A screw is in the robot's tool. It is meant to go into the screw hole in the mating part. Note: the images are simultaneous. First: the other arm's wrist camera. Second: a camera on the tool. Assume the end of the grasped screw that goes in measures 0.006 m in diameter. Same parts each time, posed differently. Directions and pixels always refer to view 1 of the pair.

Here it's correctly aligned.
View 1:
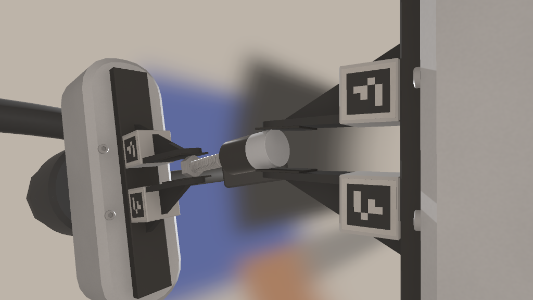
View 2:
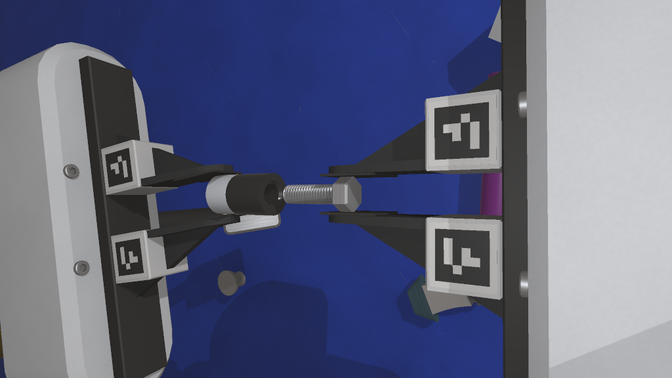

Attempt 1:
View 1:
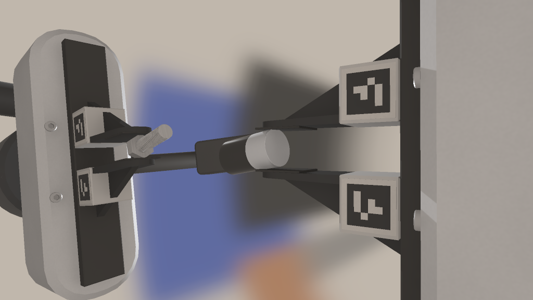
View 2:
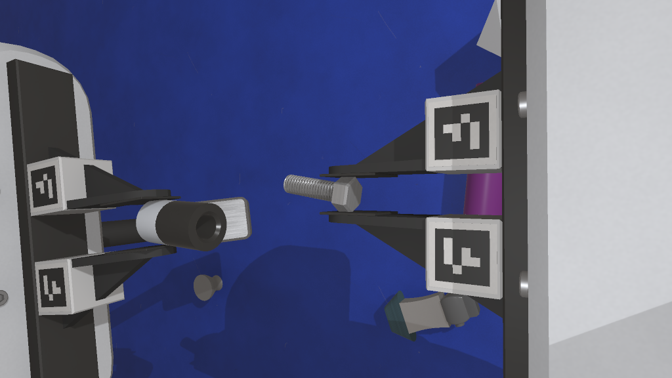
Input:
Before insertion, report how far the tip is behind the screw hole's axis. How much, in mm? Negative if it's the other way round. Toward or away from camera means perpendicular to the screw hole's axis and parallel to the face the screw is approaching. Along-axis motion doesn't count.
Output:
-17.7
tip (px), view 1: (166, 131)

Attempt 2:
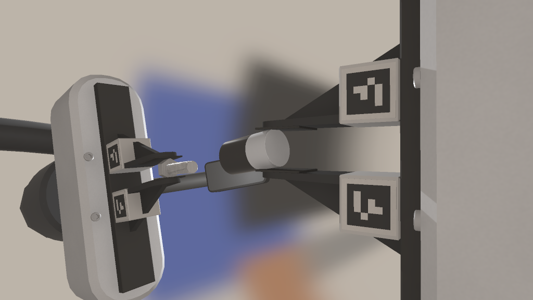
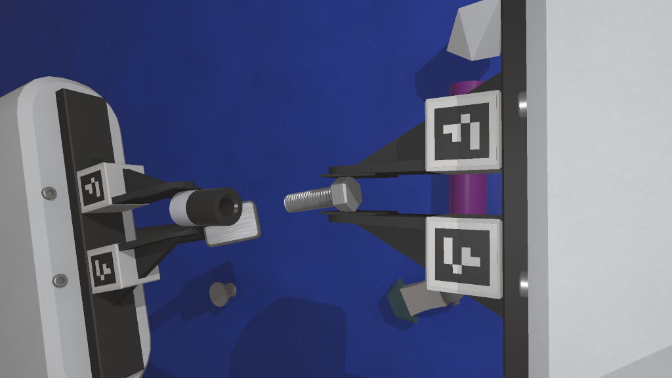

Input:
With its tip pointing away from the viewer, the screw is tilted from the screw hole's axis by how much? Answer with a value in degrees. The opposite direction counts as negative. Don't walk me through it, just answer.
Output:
-2

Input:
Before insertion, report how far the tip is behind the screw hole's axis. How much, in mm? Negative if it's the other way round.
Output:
1.5
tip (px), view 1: (192, 167)

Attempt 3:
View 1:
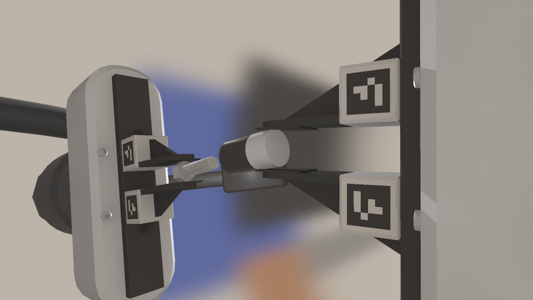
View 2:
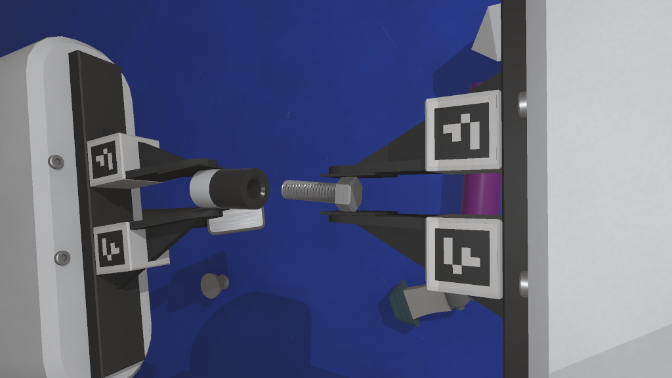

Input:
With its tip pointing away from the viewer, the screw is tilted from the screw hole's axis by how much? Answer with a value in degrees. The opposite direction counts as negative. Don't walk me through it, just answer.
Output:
4

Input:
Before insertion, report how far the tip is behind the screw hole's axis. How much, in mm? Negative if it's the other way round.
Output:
1.4
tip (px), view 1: (213, 162)

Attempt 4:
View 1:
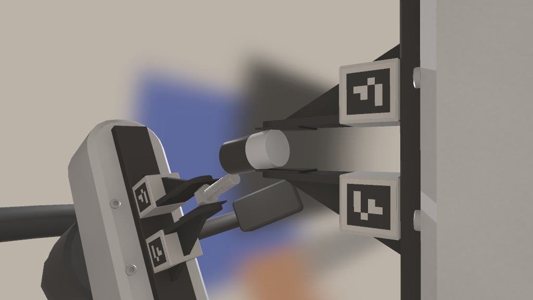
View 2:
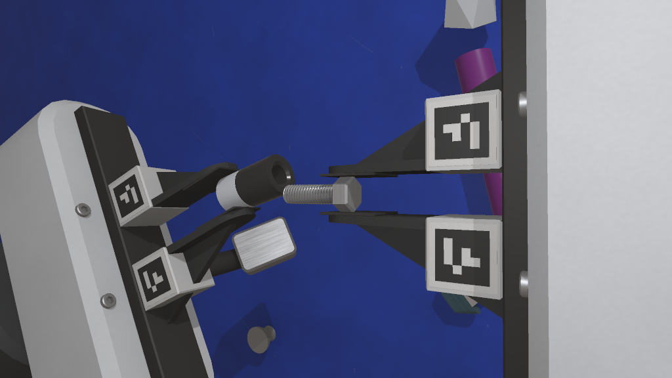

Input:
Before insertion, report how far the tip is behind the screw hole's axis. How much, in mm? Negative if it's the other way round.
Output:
2.5
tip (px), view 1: (235, 177)
